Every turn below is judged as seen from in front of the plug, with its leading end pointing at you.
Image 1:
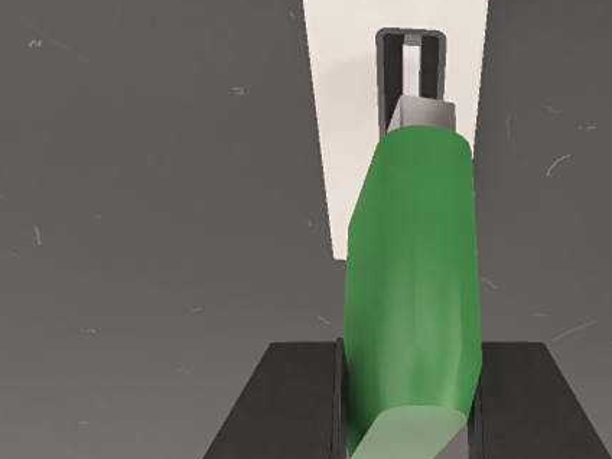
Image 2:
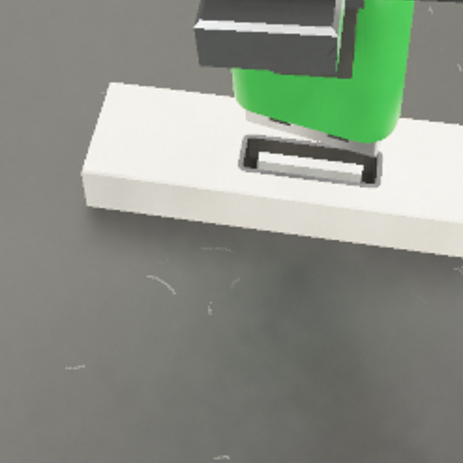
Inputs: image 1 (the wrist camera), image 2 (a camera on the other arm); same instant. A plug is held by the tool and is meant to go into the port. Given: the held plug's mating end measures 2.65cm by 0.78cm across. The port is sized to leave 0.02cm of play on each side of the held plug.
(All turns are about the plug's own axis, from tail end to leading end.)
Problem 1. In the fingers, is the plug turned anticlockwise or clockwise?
anticlockwise
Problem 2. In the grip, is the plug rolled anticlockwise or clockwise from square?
anticlockwise
